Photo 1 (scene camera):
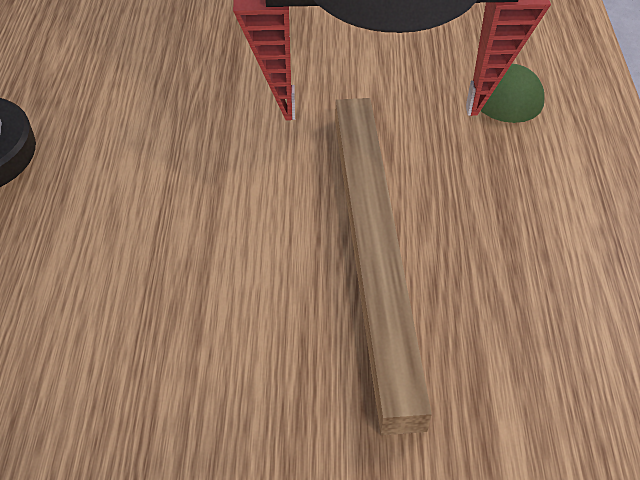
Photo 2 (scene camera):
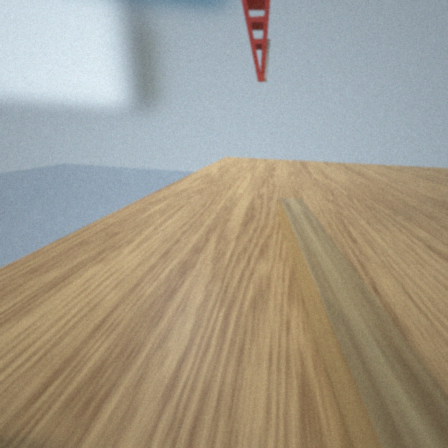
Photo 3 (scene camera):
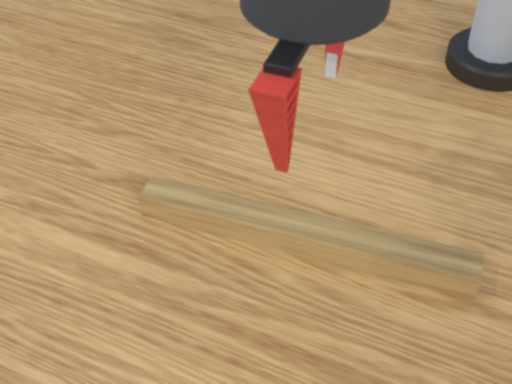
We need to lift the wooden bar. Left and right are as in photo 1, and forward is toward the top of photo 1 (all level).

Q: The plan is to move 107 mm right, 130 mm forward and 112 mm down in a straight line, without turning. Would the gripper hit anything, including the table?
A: No
